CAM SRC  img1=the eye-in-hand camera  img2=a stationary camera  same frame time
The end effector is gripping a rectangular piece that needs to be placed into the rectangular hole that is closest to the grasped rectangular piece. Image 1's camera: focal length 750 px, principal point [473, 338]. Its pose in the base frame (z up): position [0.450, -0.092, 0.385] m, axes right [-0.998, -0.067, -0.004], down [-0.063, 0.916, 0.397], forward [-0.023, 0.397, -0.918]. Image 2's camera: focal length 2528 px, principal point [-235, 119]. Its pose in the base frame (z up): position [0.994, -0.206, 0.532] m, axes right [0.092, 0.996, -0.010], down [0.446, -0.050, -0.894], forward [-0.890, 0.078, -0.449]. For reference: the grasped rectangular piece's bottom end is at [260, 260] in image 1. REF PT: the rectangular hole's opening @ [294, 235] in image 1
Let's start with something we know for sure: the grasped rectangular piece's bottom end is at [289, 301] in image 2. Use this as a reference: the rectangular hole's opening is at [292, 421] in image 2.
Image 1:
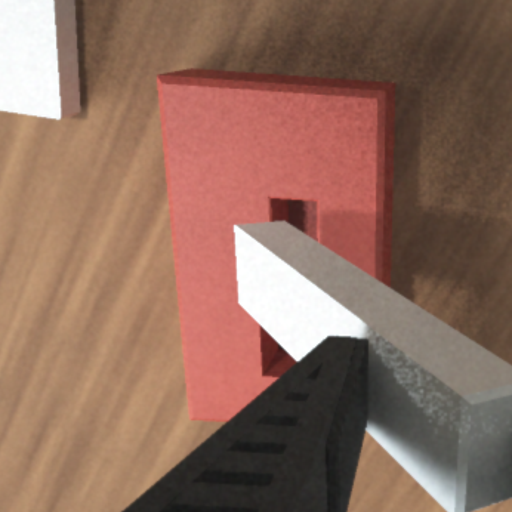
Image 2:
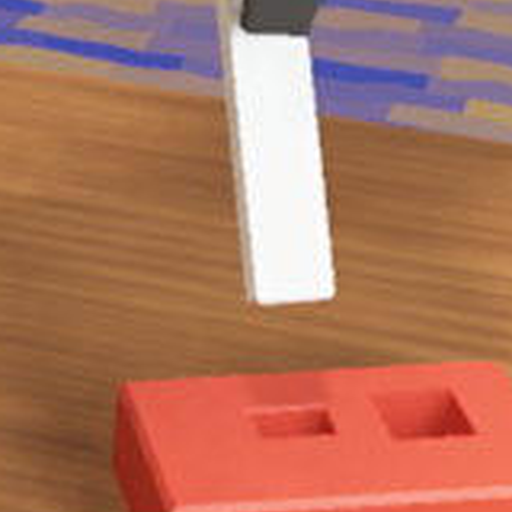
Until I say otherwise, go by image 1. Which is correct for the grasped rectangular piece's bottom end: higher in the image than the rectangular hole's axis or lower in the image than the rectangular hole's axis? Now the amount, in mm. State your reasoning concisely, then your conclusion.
Tip at [260, 260], rectangular hole at [294, 235]
Gap along the axis ≈ 34.1 mm
Pushed straight in, it lands at [294, 221]
Its miss has a component of 13.1 px toward the top of the picture
Scale that way ≈ 3.71 px/mm
Offset = 13.1 / 3.71 = 3.5 mm
Answer: 3.5 mm higher
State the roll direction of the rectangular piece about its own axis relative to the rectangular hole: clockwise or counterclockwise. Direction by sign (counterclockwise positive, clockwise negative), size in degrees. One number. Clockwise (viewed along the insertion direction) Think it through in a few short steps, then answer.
Across its tip, its midline runs from [258, 226] to [261, 294]
Matched to the rectangular hole, that would run from [258, 226] to [261, 294]
So it's rolled about 0°
Answer: 0
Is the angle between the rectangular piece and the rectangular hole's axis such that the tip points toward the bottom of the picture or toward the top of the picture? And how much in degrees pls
1° up
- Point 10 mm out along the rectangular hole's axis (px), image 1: [285, 245]
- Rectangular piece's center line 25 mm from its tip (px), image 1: [302, 294]
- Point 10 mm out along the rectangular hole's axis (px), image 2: [296, 386]
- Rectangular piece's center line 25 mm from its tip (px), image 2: [279, 195]
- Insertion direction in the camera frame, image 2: [0.01, 0.89, 0.45]
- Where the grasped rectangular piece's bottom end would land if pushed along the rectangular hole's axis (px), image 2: [278, 422]
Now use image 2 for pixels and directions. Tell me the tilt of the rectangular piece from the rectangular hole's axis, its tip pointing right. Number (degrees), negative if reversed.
+11
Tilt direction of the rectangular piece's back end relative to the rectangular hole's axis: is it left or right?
Left
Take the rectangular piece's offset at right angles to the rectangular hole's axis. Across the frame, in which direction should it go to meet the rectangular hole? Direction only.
right
